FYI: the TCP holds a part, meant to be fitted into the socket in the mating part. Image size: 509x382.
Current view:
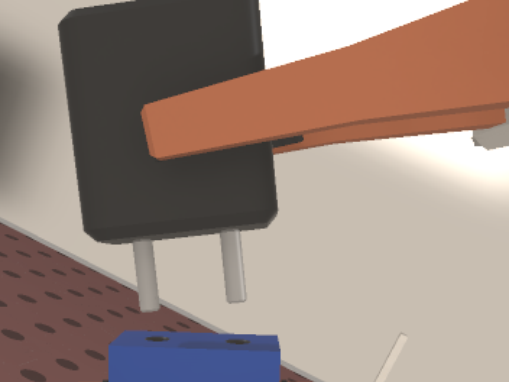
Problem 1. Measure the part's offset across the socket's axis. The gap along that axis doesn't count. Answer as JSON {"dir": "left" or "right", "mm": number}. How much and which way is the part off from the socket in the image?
{"dir": "left", "mm": 1.1}
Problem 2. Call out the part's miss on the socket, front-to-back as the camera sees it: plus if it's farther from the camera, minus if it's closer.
-10.1 mm
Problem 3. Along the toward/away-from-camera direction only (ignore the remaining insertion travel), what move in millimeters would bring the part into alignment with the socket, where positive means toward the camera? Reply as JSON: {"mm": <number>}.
{"mm": -10.1}
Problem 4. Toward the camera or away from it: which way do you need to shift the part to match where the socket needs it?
Away
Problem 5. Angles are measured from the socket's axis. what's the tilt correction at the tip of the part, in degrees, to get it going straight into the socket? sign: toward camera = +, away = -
-5°
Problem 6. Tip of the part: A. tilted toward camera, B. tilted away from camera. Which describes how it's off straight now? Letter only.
A
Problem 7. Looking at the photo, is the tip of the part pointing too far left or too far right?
It's pointing too far right.
